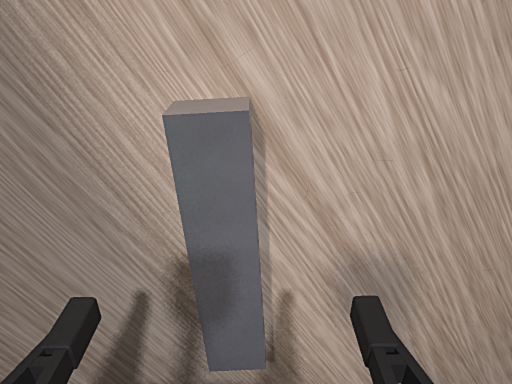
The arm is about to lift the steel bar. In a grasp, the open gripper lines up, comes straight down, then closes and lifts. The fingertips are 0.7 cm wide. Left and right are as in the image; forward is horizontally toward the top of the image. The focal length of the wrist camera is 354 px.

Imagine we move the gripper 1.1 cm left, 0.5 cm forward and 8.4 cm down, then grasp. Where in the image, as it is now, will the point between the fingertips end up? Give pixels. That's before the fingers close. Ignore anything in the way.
(215, 181)

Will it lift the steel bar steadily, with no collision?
No

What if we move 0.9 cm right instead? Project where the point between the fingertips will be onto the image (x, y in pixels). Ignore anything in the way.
(252, 306)

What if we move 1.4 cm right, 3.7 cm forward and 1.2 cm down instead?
(269, 192)

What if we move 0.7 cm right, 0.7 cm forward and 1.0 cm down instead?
(246, 272)

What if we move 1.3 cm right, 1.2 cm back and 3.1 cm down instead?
(262, 271)

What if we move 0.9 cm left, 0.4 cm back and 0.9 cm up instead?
(195, 338)

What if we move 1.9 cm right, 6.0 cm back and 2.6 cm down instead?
(274, 355)

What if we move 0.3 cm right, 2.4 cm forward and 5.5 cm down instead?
(238, 173)
